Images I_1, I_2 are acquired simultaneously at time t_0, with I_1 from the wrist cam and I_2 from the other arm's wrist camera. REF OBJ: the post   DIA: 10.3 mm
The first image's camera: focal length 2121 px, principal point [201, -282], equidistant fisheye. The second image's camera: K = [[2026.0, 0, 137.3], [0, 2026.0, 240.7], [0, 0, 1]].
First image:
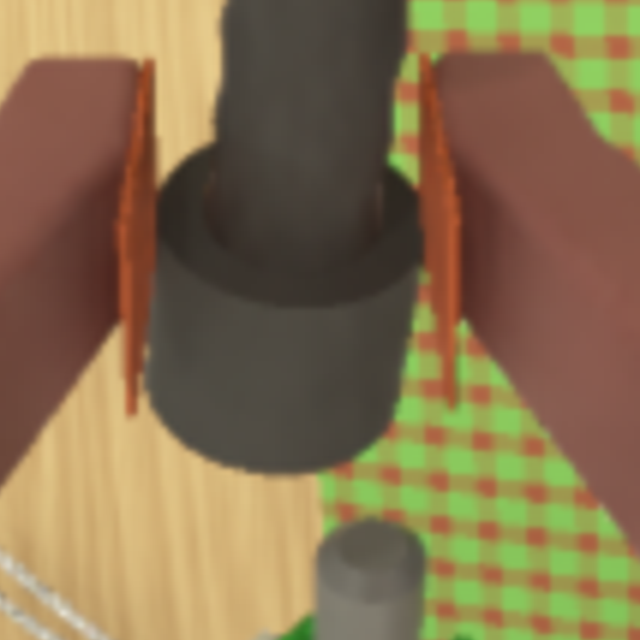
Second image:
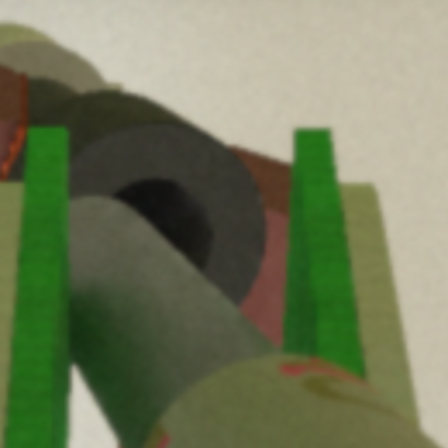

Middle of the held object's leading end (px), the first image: [272, 384]
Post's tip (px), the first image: [372, 546]
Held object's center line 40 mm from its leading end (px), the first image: [317, 1]
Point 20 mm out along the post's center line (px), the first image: [379, 401]
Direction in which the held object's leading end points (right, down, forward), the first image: [-0.06, 0.88, 0.47]
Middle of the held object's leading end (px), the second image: [152, 239]
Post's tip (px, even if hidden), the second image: [88, 258]
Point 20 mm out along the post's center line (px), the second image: [57, 218]
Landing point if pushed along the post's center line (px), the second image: [198, 283]
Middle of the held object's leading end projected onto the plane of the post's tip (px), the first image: [272, 540]
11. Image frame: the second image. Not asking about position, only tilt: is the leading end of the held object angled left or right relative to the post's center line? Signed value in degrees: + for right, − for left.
4
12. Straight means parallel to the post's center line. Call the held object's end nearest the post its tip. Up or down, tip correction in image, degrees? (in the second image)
Up 3°
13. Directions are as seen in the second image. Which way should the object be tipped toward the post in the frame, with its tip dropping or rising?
rising
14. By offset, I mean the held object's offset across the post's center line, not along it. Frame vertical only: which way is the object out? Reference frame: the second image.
Toward the bottom
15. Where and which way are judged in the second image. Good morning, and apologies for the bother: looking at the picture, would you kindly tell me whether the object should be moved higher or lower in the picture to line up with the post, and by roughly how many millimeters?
Higher, by 2.3 mm
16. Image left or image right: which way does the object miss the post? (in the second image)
Image right
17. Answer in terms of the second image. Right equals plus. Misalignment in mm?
8.7 mm
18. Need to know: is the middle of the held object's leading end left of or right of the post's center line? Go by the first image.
Left
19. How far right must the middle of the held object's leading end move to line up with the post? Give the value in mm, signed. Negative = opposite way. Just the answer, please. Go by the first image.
8.9
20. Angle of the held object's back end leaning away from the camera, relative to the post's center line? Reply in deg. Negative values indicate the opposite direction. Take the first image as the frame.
1
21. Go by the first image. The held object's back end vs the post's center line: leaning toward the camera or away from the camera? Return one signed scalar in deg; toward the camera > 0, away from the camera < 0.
-1
